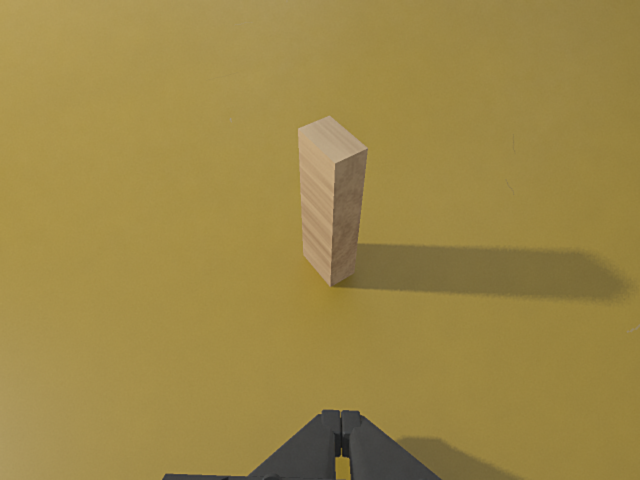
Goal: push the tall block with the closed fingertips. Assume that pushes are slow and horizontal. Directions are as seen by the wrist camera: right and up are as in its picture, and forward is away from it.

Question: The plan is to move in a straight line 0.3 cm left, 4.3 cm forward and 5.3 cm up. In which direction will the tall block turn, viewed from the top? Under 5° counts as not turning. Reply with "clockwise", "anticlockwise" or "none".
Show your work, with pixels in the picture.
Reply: The push goes from (340, 421) to (329, 259).
In the picture, it goes mostly up.
The center of mass is at (330, 210). Projected to the push's height, it's at (329, 242).
The push's line passes through the center of mass.
Pushing up, through the center of mass, slides it with almost no turn.
Answer: none

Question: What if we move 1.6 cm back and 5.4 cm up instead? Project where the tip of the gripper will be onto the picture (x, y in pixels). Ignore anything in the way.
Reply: (342, 263)

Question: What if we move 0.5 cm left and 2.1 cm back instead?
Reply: (325, 451)

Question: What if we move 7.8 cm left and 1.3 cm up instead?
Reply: (110, 384)
